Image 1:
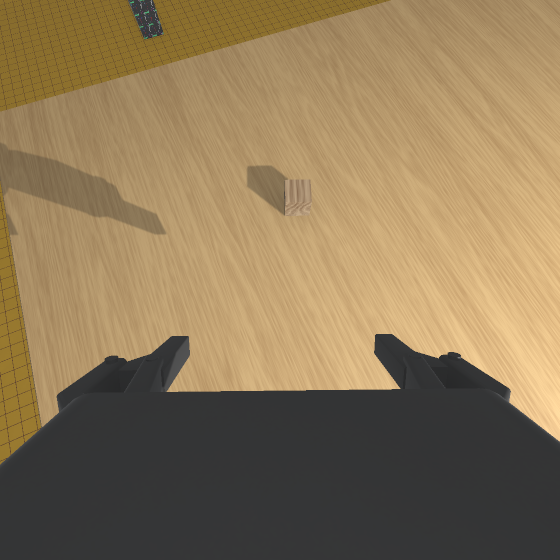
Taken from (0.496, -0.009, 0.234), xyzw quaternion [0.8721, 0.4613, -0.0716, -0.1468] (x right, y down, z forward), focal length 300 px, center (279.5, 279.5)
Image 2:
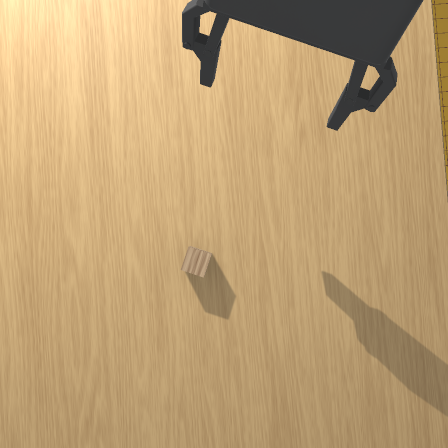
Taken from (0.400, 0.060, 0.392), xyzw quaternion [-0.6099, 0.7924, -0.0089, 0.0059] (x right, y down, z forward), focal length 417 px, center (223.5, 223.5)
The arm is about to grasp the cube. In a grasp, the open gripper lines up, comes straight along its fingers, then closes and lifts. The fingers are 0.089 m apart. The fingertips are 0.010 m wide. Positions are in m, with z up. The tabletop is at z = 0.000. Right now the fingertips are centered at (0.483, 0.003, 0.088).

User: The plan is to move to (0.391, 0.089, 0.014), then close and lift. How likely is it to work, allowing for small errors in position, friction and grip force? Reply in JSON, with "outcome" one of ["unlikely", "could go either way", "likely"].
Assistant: {"outcome": "likely"}
